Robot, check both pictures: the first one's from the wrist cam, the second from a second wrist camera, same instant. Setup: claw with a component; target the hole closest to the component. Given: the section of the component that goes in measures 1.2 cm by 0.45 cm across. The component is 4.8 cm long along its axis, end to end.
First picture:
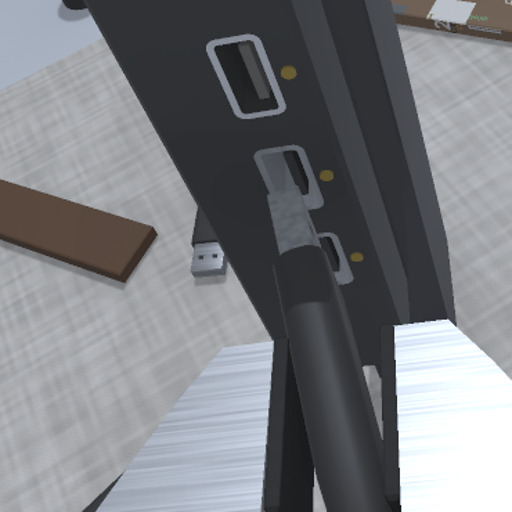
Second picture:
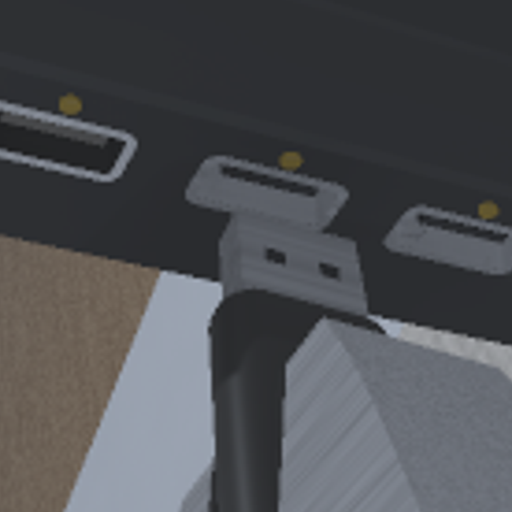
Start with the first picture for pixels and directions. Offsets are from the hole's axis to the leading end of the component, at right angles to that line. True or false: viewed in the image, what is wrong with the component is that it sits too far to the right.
True
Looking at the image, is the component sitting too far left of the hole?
No
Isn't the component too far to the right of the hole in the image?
Yes
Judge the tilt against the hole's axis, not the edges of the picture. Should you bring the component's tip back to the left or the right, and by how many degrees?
The right, 10.9°
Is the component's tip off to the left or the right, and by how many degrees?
The left, 10.9°
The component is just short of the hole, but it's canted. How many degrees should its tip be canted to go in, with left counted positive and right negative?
-10.9°
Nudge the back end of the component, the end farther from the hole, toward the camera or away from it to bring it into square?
Away from it
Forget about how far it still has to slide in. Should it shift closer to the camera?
Yes
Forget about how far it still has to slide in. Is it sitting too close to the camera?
No
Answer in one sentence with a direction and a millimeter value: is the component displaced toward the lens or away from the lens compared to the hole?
It is displaced 1.6 mm away from the lens.
